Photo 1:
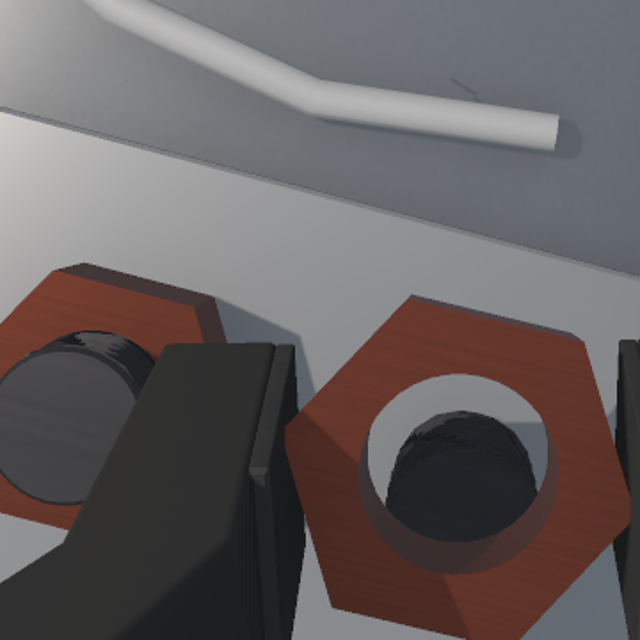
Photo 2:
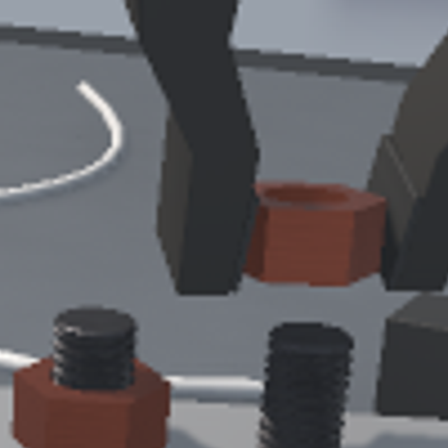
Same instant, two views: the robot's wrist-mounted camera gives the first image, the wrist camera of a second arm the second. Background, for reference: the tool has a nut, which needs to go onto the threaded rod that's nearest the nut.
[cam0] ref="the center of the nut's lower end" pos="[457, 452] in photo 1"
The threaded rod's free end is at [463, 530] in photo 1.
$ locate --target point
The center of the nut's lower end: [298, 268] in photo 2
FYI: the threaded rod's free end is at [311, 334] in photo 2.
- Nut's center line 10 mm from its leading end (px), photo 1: [458, 468]
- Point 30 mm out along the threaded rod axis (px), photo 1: [465, 622]
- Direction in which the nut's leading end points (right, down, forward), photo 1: [-0.03, 0.01, 1.00]
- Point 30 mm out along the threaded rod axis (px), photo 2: [330, 171]
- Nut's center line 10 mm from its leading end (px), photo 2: [304, 215]
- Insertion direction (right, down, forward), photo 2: [-0.03, 0.91, 0.41]
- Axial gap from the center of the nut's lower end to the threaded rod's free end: 9.6 mm
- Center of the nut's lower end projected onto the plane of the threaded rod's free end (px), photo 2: [293, 318]
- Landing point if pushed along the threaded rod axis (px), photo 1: [457, 433]
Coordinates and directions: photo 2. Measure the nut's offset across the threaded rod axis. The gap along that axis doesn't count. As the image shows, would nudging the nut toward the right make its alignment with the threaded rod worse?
No
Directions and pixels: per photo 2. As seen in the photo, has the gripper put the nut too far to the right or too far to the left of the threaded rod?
It has put it too far to the left.
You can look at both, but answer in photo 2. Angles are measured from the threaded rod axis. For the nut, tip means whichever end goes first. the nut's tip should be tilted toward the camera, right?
no
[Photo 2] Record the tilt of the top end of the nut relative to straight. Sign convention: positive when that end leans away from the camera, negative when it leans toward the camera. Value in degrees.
2.8°
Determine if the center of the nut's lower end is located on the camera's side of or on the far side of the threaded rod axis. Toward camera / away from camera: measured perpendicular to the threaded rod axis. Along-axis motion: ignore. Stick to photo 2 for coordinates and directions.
Far side
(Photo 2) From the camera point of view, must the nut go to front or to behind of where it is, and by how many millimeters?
To front, 8.6 mm
